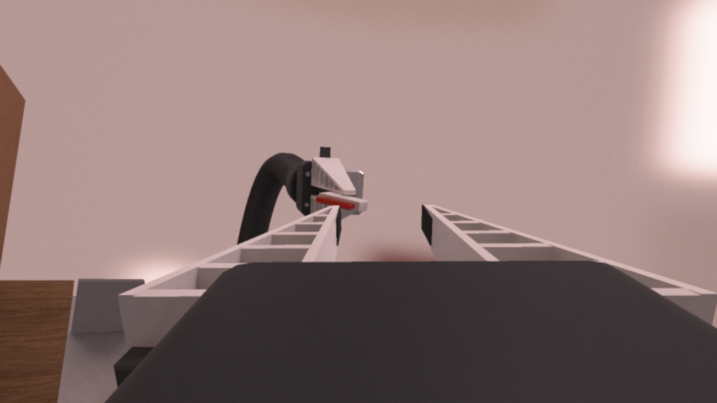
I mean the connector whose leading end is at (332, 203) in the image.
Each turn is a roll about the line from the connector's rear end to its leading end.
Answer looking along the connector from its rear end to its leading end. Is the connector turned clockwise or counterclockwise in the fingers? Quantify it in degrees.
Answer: Counterclockwise, 6.9°

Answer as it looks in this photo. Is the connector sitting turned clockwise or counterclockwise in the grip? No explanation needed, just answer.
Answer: Clockwise

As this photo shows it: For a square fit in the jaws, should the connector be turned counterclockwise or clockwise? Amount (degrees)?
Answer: Counterclockwise, 6.9°

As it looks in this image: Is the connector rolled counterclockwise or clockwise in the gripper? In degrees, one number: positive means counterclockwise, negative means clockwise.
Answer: -6.9
